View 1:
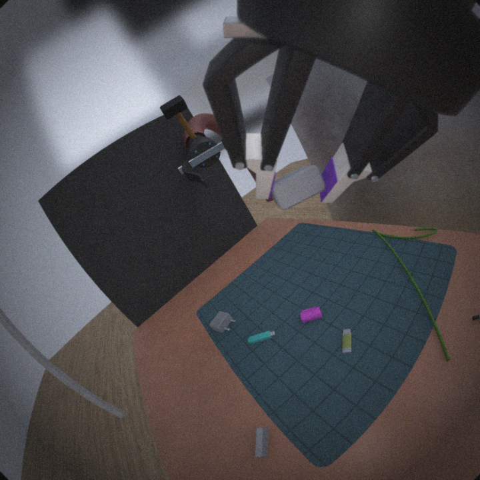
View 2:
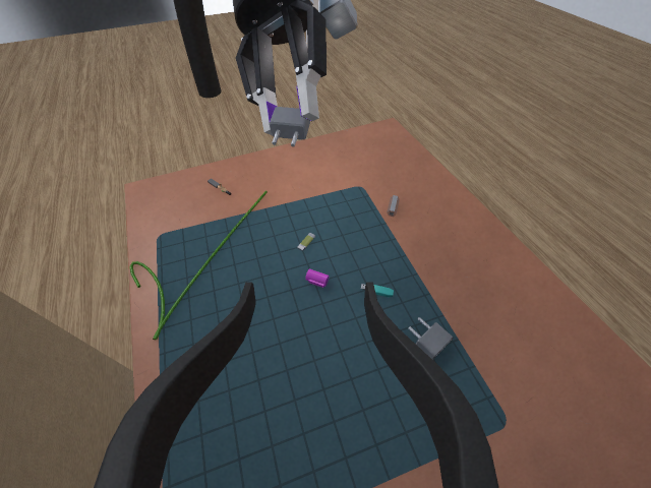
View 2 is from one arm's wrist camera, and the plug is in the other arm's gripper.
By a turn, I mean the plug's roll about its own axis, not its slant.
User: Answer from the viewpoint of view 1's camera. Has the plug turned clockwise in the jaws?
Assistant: No
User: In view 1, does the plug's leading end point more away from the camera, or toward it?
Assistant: Away
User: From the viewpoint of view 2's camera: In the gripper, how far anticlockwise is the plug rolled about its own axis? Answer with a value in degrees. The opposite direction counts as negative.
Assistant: -30
